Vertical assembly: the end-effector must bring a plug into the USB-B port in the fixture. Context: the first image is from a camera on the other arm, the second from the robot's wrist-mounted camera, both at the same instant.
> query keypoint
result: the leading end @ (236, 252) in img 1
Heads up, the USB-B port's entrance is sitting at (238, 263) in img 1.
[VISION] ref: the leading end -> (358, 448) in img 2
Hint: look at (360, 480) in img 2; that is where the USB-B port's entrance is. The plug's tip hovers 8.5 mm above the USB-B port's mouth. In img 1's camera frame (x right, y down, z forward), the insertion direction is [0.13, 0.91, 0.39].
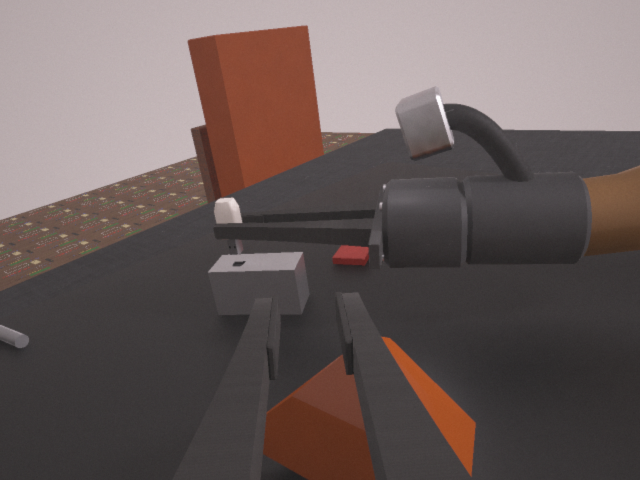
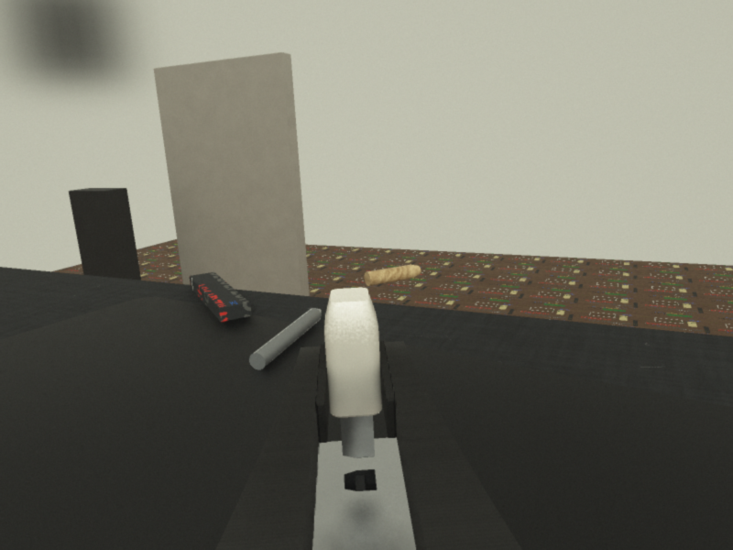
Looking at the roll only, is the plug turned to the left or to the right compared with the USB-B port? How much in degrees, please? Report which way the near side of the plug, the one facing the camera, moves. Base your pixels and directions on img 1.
0.0 degrees
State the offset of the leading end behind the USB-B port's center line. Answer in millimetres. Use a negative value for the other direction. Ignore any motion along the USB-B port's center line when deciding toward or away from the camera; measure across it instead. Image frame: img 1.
0.0
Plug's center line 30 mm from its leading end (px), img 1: (226, 211)
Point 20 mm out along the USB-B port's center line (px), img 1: (232, 237)
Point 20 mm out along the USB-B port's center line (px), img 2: (355, 404)
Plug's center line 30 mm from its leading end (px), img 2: (351, 327)
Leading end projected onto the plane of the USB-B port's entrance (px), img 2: (360, 480)
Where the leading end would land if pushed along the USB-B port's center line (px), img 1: (238, 263)
